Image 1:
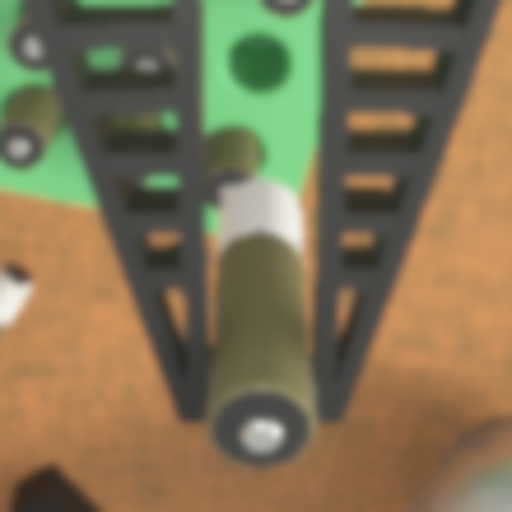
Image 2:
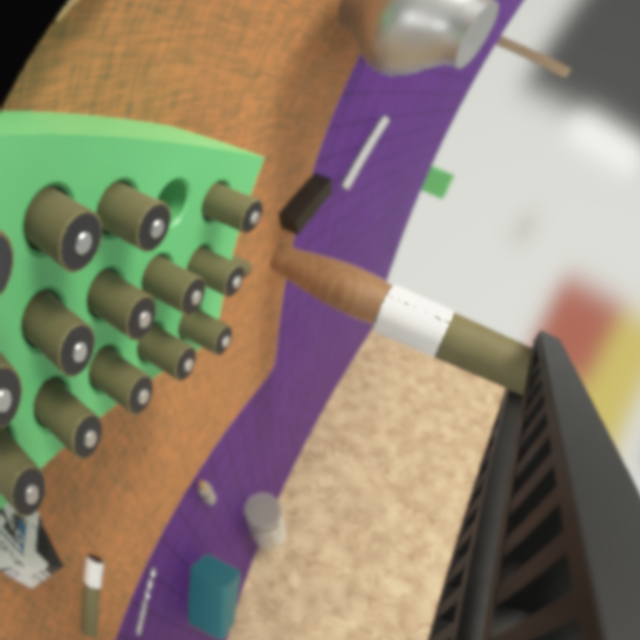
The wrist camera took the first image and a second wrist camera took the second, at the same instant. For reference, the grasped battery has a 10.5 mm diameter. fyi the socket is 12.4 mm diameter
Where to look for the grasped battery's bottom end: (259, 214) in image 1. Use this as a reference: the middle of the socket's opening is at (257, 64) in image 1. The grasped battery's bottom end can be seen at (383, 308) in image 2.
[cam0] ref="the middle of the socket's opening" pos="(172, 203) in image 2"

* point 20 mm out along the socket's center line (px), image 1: (257, 102)
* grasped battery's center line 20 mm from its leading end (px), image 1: (260, 296)
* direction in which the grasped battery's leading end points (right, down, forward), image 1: [0.00, -0.61, 0.79]
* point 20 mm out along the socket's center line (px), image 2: (220, 225)
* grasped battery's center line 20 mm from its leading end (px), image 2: (469, 345)
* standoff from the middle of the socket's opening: 69.5 mm
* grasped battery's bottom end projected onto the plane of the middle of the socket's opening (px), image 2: (162, 207)
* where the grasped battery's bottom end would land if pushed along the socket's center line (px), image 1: (257, 44)

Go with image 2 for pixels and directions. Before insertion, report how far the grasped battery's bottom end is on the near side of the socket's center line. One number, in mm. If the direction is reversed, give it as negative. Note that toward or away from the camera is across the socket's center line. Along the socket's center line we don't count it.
3.5

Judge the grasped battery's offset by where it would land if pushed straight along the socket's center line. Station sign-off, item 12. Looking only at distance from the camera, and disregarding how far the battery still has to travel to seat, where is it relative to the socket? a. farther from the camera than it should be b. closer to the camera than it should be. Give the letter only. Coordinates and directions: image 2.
b
